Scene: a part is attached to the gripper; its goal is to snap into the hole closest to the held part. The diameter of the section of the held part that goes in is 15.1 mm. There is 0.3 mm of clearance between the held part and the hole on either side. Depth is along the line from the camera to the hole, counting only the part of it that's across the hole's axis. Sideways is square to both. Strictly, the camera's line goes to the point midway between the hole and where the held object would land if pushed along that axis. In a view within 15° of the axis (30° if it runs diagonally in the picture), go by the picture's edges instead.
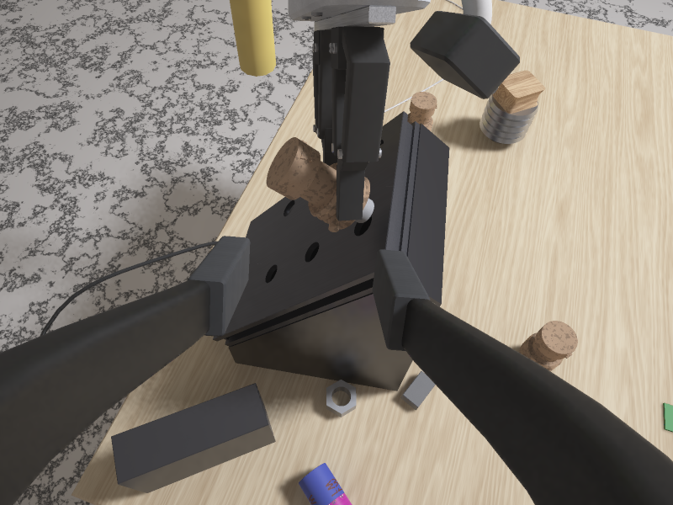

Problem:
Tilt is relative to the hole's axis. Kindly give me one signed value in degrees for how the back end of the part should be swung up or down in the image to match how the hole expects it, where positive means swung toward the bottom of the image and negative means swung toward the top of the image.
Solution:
-3°

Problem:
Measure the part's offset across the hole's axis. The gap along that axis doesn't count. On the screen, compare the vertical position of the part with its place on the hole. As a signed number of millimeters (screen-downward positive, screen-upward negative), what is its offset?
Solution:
-7.3 mm

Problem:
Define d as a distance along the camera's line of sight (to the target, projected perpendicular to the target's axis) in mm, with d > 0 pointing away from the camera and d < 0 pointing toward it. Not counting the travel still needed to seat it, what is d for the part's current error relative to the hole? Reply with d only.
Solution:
-9.9

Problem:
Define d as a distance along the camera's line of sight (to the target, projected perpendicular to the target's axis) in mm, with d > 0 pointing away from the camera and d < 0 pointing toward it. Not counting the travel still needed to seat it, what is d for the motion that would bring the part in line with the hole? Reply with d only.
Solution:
9.9

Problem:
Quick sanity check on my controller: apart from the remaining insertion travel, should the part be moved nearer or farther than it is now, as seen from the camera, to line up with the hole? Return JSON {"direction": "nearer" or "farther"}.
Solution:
{"direction": "farther"}
